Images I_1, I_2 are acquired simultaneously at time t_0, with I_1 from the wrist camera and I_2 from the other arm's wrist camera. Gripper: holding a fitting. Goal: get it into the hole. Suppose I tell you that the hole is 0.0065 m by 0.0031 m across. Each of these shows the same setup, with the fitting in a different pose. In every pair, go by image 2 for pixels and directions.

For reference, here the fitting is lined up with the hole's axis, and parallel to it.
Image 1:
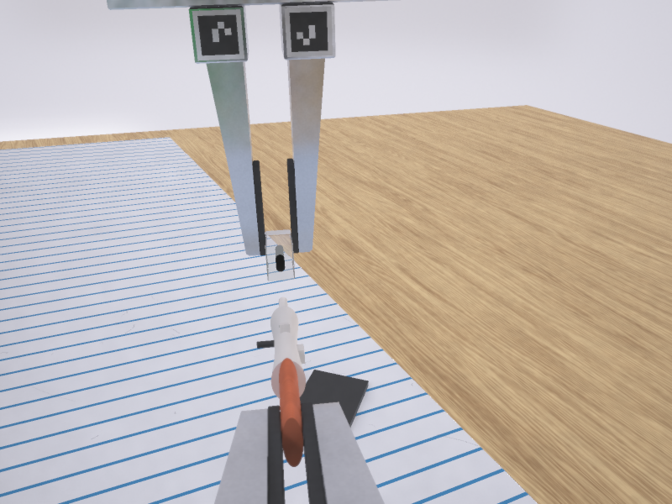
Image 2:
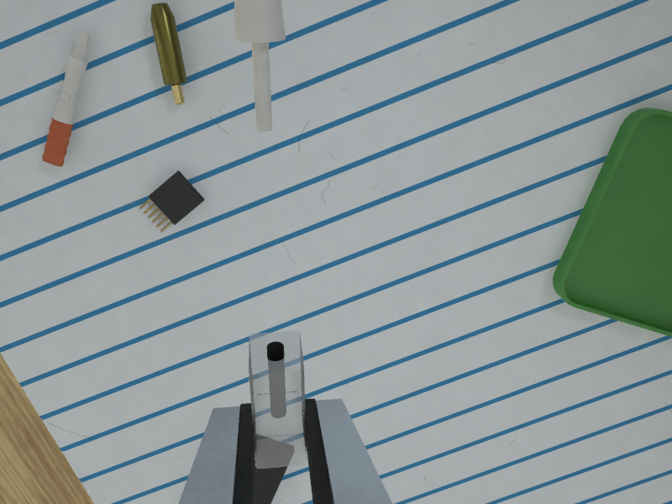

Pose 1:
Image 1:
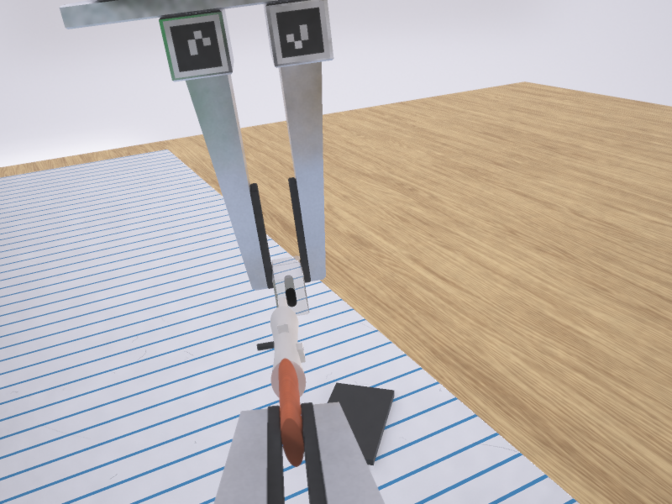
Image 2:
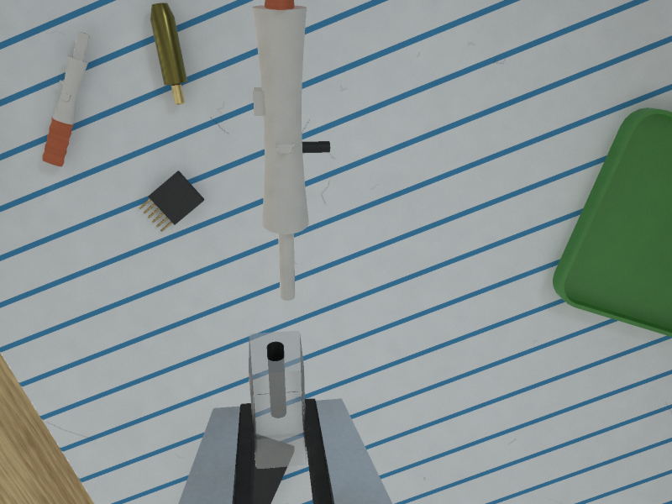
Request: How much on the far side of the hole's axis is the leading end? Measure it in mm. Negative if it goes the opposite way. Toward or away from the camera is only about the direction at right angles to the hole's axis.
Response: -3
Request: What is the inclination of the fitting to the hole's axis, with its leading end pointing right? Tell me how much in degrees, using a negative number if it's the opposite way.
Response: -0.5
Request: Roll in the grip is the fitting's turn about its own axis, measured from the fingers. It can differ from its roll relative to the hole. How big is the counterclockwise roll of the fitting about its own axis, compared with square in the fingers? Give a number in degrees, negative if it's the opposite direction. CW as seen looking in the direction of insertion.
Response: 5.2
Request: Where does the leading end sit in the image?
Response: (287, 292)
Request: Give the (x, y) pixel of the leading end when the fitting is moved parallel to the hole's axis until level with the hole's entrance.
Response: (290, 359)

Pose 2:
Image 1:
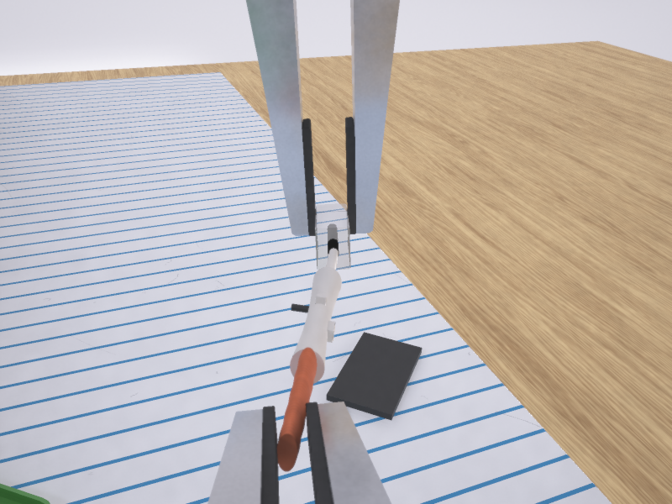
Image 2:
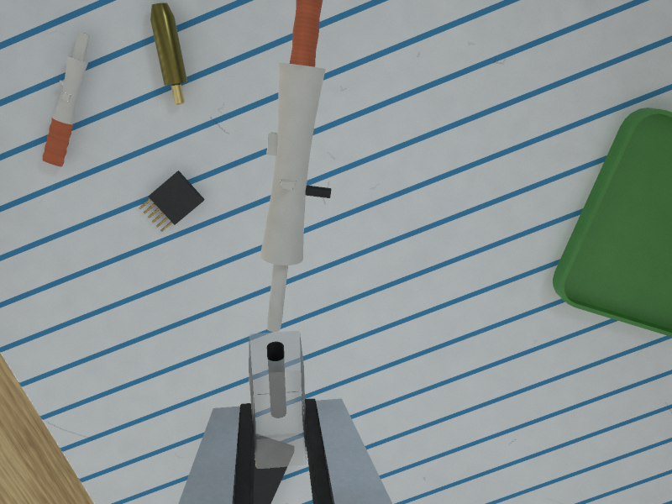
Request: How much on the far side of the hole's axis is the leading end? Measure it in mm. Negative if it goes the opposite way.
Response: 0
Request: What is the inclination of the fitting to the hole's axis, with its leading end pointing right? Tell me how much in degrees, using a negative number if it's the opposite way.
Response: -8.4
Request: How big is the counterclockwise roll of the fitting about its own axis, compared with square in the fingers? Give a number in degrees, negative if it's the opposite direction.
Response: -5.7
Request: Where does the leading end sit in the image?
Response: (274, 325)
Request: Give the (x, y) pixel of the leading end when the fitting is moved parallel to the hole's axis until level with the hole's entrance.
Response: (275, 350)
